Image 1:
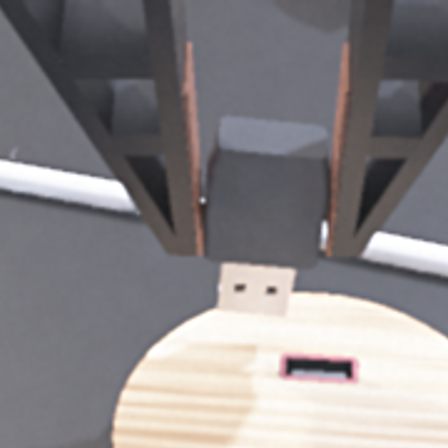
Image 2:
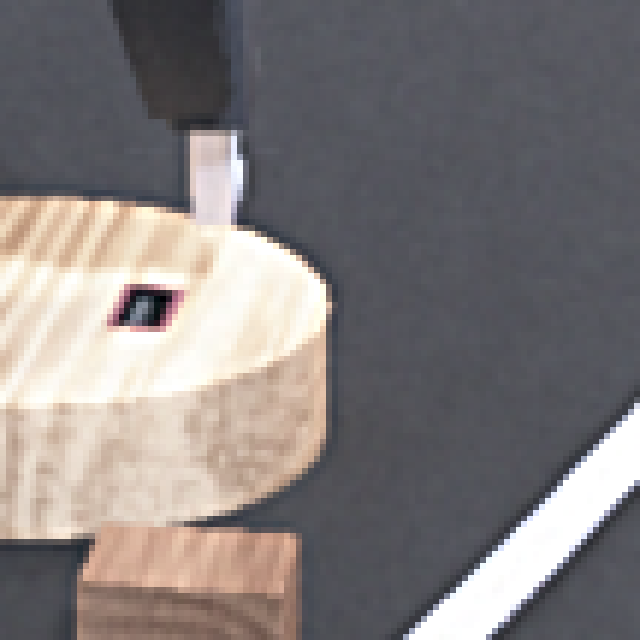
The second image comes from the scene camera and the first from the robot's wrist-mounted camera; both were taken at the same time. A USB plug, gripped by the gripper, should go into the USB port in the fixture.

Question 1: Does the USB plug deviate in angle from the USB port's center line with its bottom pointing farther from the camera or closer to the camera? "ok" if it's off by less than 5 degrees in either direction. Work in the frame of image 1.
ok
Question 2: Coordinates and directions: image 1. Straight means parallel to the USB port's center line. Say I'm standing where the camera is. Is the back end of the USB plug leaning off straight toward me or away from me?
Toward
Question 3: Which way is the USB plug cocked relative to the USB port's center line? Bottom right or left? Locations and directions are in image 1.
Left
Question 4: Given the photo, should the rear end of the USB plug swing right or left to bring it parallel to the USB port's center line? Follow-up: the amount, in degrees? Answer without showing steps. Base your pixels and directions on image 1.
5 degrees left
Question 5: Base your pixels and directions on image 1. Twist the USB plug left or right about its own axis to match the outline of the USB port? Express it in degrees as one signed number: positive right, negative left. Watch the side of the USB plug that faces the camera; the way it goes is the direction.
-3
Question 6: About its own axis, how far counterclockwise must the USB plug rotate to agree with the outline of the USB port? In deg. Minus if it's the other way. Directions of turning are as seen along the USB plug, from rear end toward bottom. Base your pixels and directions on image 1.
-3
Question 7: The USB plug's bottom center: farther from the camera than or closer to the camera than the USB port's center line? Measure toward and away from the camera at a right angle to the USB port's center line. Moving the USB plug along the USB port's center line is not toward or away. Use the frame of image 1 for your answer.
Farther
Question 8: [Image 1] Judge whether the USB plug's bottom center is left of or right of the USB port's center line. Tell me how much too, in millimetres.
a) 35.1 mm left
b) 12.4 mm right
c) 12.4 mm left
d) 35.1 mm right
c
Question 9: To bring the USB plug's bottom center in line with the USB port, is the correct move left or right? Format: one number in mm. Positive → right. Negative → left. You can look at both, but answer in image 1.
12.4
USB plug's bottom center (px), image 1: (252, 306)
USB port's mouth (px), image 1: (319, 368)
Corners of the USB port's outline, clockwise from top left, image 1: (285, 356), (353, 360), (353, 380), (284, 375)
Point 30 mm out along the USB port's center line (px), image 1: (336, 215)
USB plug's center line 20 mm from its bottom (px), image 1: (265, 204)
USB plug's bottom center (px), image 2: (217, 206)
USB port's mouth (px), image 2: (145, 308)
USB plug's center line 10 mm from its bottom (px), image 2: (213, 119)
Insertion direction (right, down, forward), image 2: [-0.03, 0.87, 0.48]
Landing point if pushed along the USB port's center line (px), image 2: (216, 273)
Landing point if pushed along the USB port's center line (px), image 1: (252, 340)
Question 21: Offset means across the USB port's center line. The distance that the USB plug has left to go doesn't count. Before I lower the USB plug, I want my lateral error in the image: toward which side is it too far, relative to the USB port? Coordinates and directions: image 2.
The right.
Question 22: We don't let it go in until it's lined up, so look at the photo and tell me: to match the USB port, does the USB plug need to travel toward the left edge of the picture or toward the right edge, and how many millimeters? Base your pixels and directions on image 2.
Toward the left edge, 7.7 mm
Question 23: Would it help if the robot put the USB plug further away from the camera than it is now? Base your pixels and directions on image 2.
No
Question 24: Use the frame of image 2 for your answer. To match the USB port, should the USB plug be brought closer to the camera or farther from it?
Closer
